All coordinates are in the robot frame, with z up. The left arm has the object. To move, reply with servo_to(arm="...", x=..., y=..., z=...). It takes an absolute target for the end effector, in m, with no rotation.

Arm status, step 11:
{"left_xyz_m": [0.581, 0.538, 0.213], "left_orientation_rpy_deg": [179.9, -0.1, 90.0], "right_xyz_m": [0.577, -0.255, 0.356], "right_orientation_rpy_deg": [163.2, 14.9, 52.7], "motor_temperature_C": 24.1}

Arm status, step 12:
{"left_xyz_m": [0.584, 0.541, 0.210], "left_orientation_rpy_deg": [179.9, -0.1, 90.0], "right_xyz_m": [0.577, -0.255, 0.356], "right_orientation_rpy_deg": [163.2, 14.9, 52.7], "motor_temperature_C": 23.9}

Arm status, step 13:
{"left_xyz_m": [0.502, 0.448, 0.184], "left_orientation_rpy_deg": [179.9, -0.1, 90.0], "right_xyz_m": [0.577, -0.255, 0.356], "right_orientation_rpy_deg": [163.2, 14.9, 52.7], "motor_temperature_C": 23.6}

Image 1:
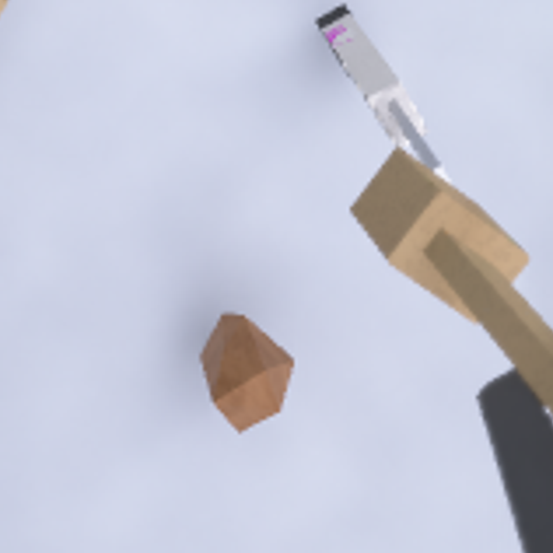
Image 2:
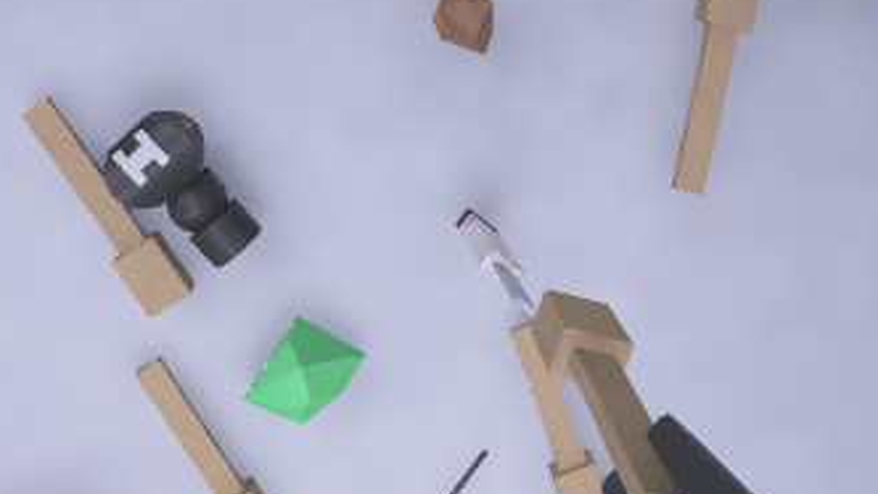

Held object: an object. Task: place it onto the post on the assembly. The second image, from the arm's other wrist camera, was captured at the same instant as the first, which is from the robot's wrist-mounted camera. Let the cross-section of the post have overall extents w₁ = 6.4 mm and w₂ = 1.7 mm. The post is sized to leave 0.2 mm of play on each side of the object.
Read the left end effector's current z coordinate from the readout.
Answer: 0.184

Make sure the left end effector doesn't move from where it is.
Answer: servo_to(arm="left", x=0.502, y=0.448, z=0.184)

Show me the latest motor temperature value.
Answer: 23.6 C
